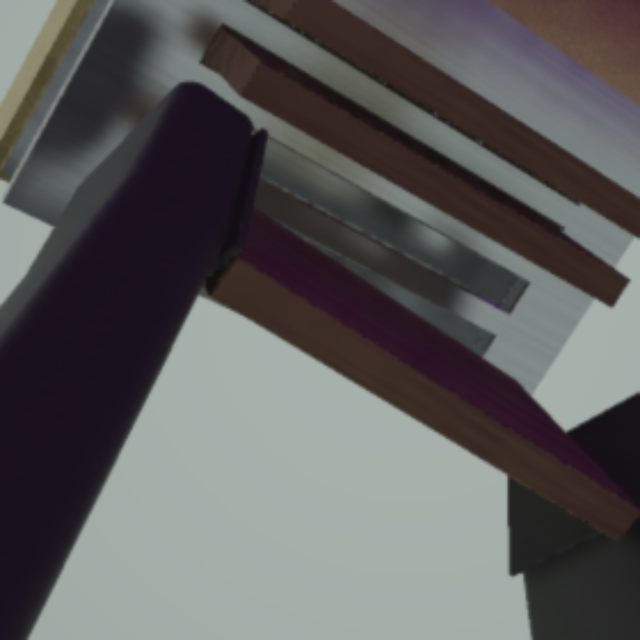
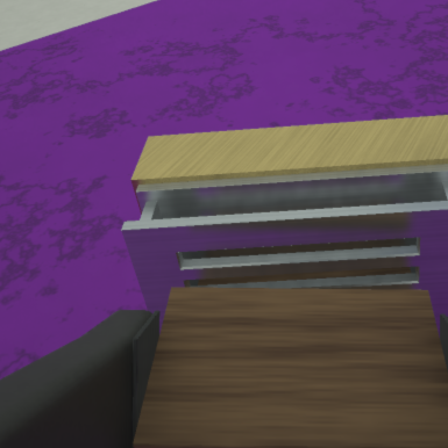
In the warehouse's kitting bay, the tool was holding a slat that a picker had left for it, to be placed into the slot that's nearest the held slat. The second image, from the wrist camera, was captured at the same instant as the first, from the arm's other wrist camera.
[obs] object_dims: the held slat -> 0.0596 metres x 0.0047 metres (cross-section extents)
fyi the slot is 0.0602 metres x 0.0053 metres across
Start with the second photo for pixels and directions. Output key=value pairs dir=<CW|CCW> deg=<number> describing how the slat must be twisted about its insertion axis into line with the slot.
dir=CCW deg=6
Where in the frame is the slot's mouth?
(297, 253)
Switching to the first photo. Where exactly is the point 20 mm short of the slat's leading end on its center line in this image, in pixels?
(398, 350)
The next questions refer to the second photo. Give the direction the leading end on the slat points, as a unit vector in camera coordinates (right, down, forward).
[0.01, -0.54, 0.84]
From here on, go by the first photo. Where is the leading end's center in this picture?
(351, 291)
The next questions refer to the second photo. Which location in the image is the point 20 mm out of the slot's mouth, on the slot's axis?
(297, 317)
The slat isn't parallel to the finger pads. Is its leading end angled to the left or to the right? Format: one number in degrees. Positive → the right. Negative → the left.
0
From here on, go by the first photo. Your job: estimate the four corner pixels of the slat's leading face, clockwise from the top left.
(178, 156), (515, 378), (495, 403), (156, 187)
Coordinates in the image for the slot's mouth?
(325, 269)
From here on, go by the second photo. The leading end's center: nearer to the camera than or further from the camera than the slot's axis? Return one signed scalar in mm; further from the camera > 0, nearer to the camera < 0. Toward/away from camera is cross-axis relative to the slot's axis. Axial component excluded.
1.2
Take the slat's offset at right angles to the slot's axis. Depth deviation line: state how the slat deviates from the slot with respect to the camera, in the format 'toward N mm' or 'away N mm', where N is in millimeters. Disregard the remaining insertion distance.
away 1.2 mm
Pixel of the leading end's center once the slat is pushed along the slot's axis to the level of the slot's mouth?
(299, 257)
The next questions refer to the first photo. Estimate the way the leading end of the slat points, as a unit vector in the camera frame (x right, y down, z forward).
[-0.32, -0.35, 0.88]
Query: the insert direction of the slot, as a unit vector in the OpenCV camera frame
[-0.32, -0.35, 0.88]
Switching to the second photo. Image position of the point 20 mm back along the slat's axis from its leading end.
(299, 369)
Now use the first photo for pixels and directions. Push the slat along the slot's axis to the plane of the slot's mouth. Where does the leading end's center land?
(327, 261)
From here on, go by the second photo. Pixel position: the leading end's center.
(299, 294)
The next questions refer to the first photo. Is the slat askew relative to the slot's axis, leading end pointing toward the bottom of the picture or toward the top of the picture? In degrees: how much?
0 degrees
